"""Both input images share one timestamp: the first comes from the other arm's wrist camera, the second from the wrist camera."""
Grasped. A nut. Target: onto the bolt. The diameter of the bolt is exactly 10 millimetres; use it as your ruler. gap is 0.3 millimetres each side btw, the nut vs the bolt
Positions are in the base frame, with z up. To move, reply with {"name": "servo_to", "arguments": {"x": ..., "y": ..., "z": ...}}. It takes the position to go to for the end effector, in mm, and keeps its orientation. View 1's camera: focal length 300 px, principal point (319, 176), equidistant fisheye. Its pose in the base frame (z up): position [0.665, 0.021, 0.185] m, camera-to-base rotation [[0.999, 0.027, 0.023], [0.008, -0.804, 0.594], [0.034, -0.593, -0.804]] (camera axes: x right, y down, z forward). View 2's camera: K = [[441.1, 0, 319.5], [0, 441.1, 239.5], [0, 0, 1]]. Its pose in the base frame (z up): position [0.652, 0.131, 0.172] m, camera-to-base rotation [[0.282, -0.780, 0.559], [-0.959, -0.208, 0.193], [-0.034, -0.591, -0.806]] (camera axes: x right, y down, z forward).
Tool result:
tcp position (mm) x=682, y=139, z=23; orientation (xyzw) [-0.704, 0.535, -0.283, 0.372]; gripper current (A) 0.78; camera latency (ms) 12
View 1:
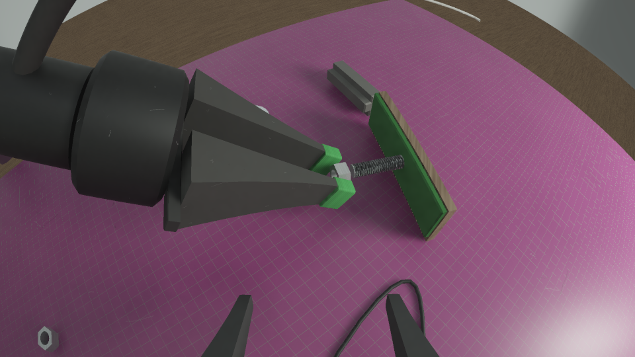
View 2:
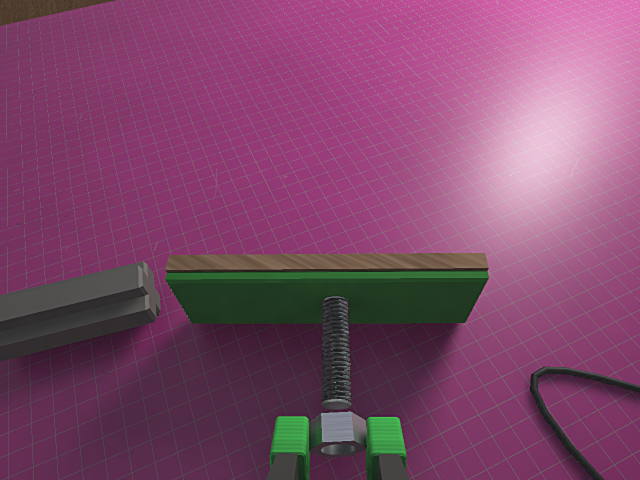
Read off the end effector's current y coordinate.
139 mm

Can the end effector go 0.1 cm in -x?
{"name": "servo_to", "arguments": {"x": 681, "y": 139, "z": 23}}
